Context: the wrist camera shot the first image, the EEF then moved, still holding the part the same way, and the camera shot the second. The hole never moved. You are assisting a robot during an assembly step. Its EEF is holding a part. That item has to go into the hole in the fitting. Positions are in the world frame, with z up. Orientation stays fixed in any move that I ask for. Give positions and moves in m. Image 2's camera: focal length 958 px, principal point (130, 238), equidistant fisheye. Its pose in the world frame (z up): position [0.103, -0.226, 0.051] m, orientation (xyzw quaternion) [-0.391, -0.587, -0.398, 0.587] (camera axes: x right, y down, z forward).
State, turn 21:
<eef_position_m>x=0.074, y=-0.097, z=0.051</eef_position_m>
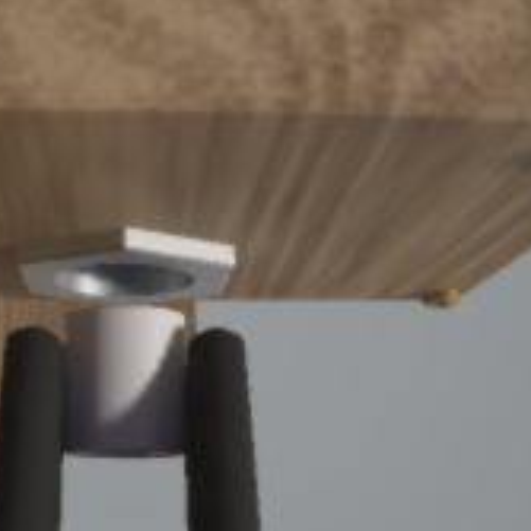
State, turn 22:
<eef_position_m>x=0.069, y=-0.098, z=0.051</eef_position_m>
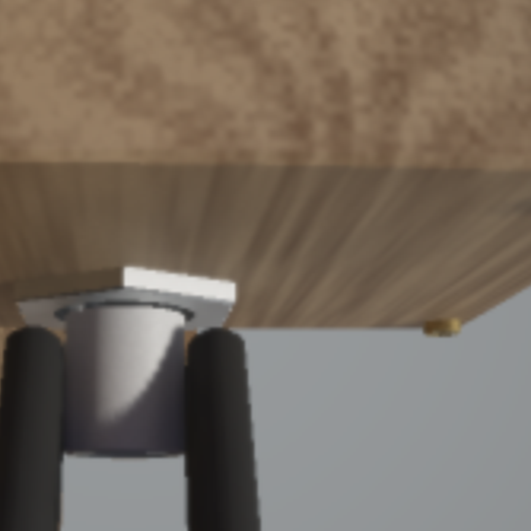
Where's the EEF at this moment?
x=0.069, y=-0.098, z=0.051
